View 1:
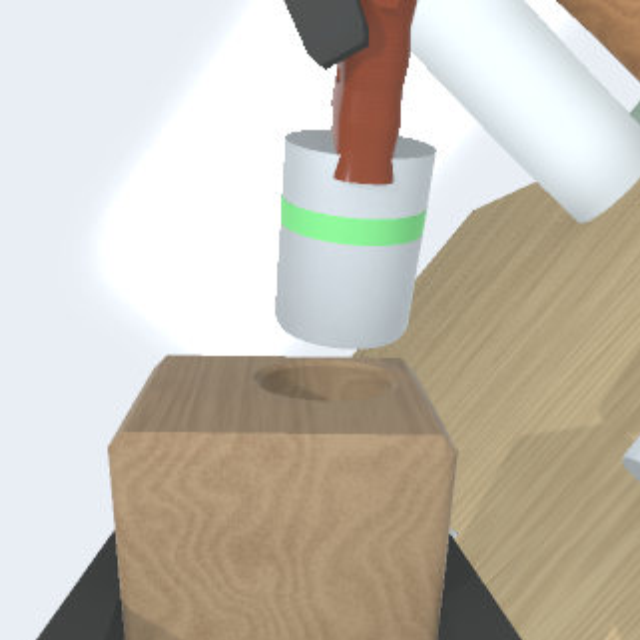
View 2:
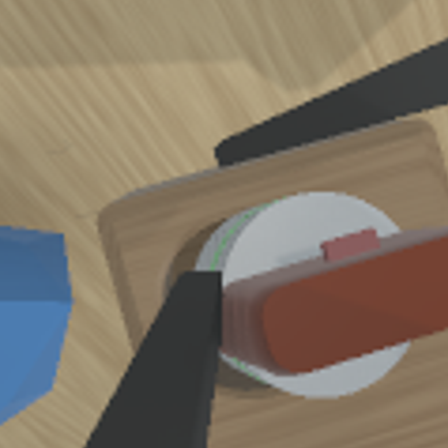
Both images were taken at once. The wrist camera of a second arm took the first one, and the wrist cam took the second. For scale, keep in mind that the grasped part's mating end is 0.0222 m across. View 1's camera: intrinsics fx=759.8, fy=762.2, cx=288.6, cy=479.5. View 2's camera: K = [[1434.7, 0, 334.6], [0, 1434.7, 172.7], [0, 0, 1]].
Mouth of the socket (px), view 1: (326, 378)
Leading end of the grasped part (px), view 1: (340, 323)
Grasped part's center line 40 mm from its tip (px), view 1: (370, 48)
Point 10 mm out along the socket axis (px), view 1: (327, 322)
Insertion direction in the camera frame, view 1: [-0.01, 0.91, 0.41]
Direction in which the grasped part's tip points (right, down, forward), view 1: [-0.07, 0.83, 0.55]
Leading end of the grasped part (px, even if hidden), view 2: (278, 291)
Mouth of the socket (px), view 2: (250, 303)
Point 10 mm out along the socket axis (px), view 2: (251, 313)
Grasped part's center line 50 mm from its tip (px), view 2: (371, 297)
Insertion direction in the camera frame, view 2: [-0.07, -0.03, 1.00]
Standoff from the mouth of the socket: 11 mm
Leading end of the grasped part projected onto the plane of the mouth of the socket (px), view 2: (275, 282)
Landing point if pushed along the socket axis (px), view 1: (338, 385)
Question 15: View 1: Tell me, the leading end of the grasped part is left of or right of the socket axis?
Right
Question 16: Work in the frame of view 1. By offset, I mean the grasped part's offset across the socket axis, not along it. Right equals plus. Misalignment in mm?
2 mm
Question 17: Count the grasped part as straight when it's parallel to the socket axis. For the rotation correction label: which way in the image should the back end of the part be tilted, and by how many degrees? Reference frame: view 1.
Left, 4°
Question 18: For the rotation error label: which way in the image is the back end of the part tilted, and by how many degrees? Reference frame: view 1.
Right, 4°
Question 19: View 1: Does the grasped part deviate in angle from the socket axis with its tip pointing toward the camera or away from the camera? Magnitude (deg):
Away, 9°
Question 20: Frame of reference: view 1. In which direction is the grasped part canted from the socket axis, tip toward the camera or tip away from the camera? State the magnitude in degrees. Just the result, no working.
Away, 9°
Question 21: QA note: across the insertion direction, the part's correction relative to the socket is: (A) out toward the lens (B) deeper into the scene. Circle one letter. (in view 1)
B
